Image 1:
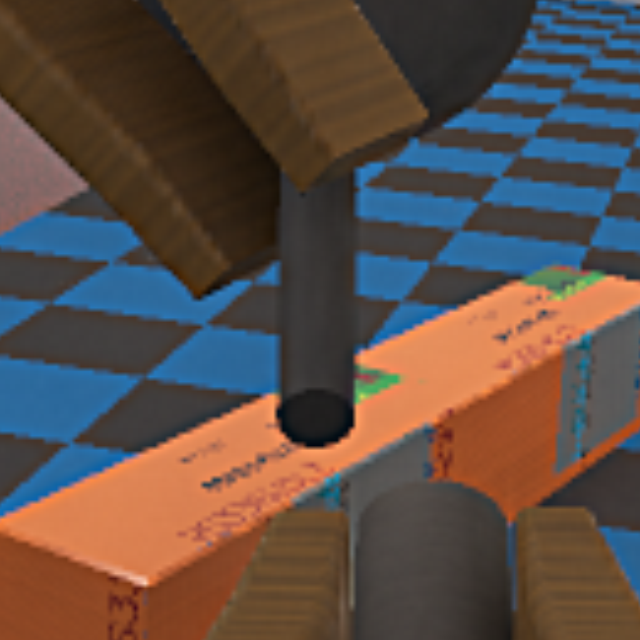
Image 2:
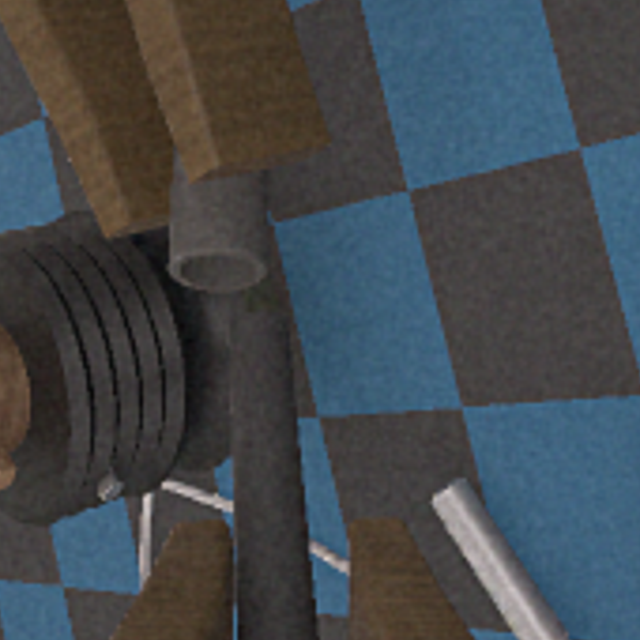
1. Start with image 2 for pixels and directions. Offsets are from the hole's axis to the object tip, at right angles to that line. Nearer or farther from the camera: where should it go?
farther

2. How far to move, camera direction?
9.3 mm away from the camera.

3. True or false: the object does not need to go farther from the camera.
False

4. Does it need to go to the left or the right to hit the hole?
left

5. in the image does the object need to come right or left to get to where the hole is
left

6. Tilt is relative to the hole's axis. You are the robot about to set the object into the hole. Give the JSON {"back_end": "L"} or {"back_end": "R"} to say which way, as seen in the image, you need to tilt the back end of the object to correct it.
{"back_end": "L"}

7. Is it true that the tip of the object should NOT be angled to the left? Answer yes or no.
yes

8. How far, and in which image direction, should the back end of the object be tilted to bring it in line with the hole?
4° to the left
